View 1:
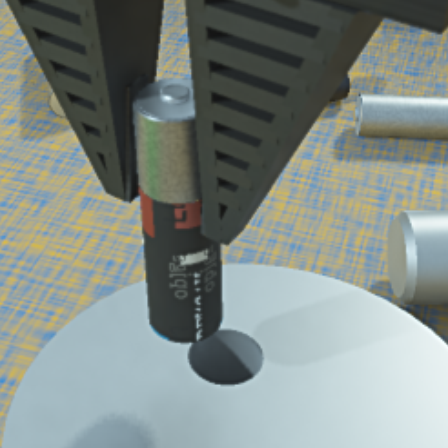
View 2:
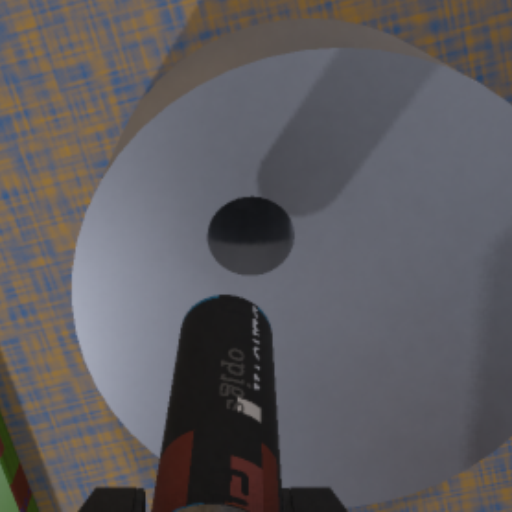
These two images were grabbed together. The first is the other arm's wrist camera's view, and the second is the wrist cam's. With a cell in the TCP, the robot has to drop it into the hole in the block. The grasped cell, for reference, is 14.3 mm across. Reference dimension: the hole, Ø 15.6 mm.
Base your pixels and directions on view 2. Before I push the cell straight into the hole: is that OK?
No. Tilt the cell's rear end 3° right, pivoting on its tip. Shift the cell 5.3 mm right and 7.8 mm toward the camera. Then slide it straight in.
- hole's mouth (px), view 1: (225, 356)
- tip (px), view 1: (186, 318)
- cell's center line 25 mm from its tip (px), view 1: (181, 215)
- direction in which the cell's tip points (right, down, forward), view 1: [0.02, 0.85, 0.53]
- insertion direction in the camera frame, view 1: [-0.03, 0.84, 0.54]
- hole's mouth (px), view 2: (250, 236)
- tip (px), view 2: (226, 333)
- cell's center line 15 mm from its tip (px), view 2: (222, 411)
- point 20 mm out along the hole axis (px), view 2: (259, 307)
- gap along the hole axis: 14.9 mm
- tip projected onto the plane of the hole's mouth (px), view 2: (224, 277)
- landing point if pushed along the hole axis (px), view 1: (184, 371)
